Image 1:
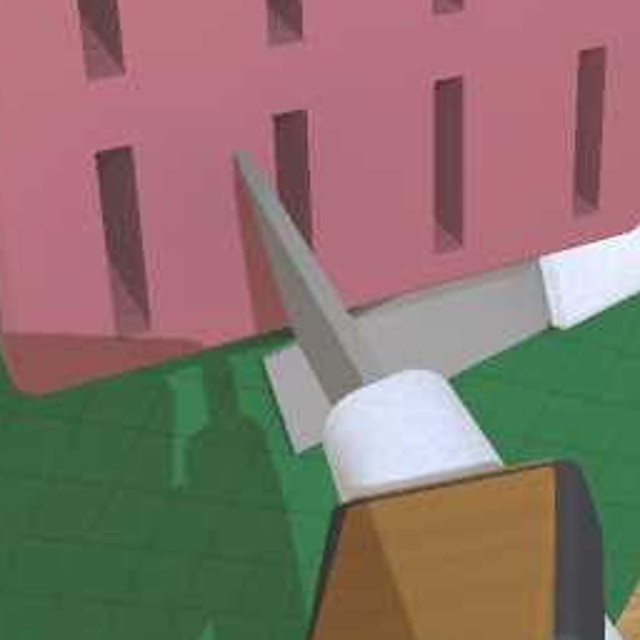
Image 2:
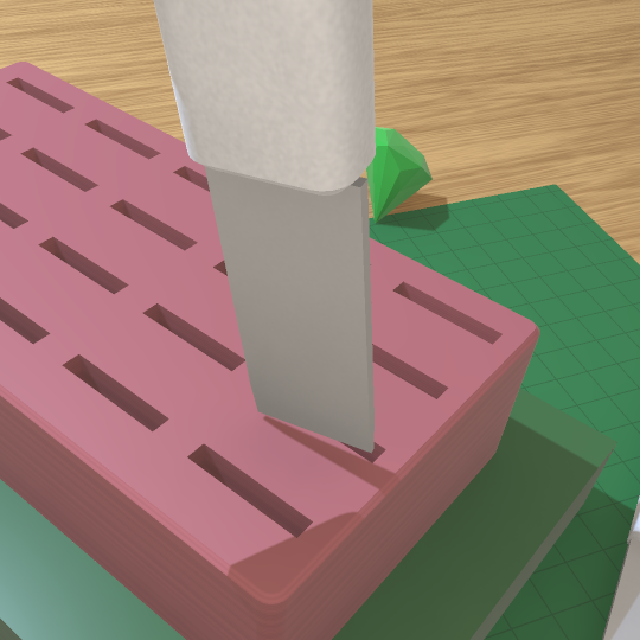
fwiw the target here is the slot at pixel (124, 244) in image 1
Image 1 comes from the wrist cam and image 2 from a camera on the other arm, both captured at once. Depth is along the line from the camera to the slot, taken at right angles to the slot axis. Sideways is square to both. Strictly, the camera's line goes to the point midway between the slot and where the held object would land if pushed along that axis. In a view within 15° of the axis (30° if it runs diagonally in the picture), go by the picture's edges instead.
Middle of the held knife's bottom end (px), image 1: x=265, y=233
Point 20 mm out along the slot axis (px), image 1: x=177, y=332
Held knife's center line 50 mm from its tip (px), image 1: x=390, y=453
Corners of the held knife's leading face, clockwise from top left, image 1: x=234, y=151, x=242, y=148, x=294, y=310, x=286, y=313
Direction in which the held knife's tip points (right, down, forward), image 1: [-0.39, -0.34, 0.85]
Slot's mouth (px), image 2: x=248, y=488
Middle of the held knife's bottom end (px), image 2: x=314, y=429
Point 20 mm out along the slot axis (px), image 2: x=248, y=410
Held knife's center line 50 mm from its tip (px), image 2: x=284, y=190
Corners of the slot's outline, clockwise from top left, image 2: x=186, y=457, x=203, y=443, x=313, y=521, x=296, y=538
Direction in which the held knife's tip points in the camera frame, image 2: [0.10, 0.63, 0.77]
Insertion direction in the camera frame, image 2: [-0.05, 0.66, 0.75]
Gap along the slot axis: 2.6 mm
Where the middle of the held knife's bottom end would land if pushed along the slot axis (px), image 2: x=313, y=439
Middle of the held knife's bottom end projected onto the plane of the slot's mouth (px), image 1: x=257, y=223

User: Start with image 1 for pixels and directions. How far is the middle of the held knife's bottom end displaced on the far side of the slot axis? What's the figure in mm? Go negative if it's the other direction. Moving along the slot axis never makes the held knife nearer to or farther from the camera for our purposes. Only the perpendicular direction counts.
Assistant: 7.9

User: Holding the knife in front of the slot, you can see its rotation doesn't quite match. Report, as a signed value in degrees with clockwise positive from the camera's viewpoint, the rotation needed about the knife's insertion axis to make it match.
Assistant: +11 degrees

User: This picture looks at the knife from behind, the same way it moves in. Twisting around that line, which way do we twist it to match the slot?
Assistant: Clockwise.

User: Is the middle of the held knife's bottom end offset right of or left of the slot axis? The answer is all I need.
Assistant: Right

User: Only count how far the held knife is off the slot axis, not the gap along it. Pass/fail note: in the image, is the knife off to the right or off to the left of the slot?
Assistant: Off to the right

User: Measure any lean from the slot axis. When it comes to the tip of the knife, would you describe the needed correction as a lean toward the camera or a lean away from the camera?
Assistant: Toward

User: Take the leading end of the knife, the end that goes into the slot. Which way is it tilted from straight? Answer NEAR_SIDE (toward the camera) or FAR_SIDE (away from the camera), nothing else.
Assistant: FAR_SIDE

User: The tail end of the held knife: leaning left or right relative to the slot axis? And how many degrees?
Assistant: Left, 4 deg

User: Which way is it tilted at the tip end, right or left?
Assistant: right
